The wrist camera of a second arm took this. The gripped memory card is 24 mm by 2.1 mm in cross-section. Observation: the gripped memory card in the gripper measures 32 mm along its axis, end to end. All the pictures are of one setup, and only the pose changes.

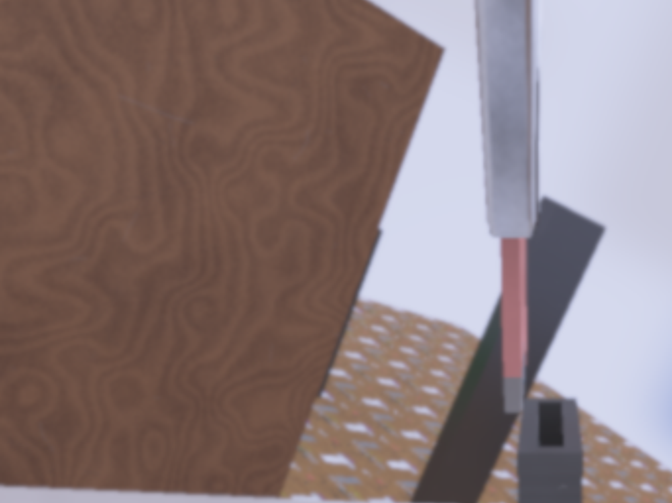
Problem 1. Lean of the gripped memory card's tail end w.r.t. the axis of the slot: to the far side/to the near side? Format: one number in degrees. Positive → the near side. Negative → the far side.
10
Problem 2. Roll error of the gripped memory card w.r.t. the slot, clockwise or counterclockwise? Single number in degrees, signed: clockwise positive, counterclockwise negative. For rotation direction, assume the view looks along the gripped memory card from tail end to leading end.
0
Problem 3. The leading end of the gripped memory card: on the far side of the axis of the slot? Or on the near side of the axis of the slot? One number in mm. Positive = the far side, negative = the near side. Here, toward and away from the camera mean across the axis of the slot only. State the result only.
-3.3
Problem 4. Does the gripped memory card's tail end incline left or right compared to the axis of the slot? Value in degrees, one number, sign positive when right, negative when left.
0
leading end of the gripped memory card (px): (516, 376)

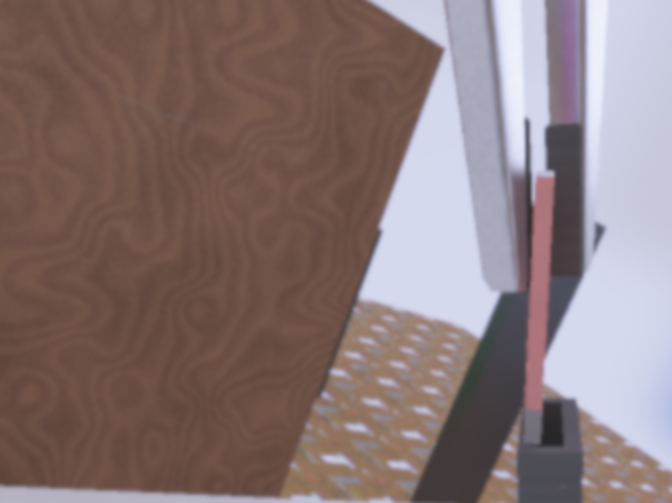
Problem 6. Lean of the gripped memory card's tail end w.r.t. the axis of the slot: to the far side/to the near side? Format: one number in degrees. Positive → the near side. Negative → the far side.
0
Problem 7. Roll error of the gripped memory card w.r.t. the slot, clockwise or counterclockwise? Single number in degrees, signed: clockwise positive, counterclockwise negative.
-1
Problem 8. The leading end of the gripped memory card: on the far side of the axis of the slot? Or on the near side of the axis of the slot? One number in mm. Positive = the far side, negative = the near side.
-0.7
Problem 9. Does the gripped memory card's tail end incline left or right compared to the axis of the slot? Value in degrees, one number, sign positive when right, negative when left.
3
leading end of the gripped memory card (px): (532, 421)

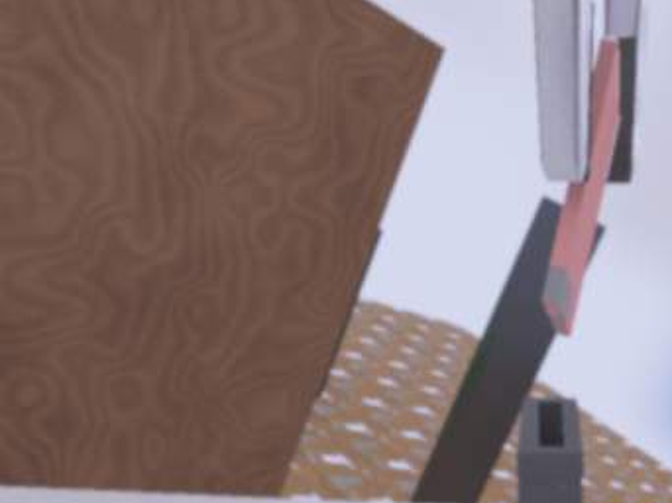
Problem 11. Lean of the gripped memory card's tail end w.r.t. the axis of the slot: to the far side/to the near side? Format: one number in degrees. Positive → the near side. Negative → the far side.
-17
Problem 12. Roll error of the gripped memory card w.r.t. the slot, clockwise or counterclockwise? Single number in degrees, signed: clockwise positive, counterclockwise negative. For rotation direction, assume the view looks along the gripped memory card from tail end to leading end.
7
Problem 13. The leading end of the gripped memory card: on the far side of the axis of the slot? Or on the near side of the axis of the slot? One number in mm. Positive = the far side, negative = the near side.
1.7
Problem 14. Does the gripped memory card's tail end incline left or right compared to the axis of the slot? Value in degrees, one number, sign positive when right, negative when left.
13
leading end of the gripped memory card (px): (557, 321)

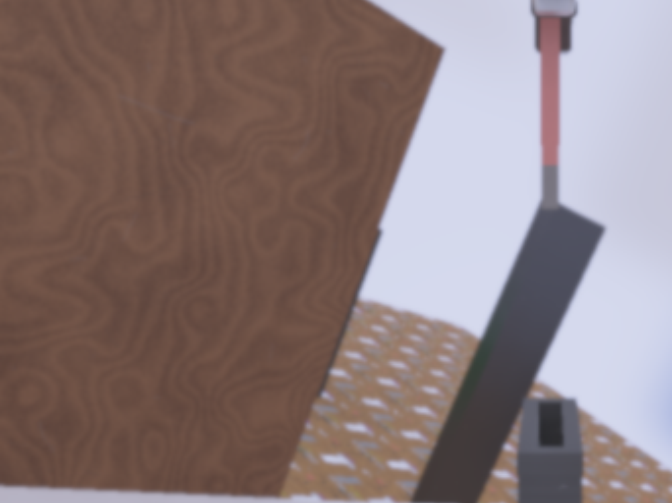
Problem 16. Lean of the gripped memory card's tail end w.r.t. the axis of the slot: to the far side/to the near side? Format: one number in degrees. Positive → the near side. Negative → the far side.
0
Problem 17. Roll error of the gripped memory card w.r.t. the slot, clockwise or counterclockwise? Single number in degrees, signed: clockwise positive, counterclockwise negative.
0
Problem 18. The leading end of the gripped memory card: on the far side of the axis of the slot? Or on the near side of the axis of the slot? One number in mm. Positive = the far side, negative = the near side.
0.0
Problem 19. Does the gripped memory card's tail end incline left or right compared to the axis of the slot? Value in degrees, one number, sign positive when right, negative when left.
0
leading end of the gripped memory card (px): (550, 206)

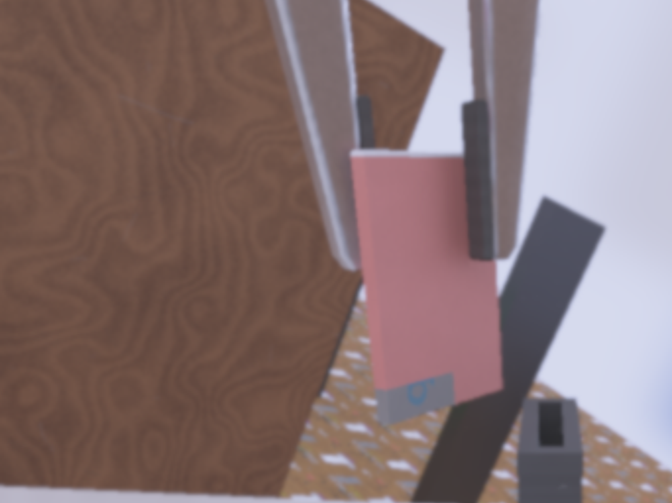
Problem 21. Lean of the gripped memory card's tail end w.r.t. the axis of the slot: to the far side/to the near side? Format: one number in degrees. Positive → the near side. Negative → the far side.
0
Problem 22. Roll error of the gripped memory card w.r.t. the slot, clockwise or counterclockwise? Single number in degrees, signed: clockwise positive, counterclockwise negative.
34
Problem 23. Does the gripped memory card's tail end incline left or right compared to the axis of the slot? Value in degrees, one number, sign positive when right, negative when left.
-1
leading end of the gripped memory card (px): (444, 405)

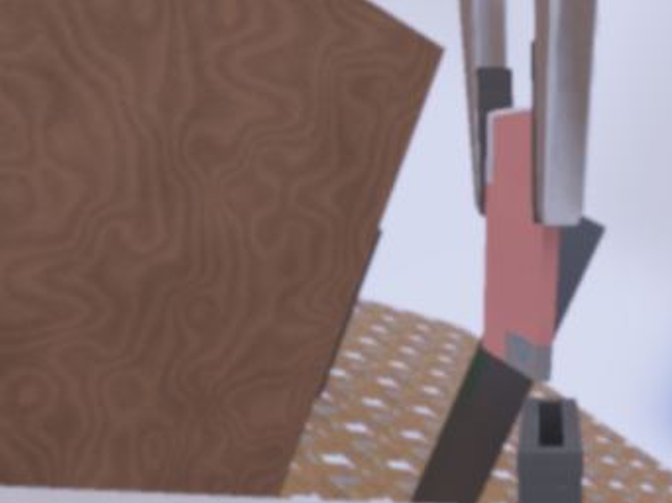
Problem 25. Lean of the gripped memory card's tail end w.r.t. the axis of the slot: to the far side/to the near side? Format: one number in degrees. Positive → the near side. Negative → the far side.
0
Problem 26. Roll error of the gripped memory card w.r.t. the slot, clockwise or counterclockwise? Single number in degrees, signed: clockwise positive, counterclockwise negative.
-21
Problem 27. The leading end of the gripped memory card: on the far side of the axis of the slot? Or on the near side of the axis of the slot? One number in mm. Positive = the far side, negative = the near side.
2.5
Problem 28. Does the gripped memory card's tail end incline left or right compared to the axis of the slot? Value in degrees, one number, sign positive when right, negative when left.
3
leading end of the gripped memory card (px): (513, 363)
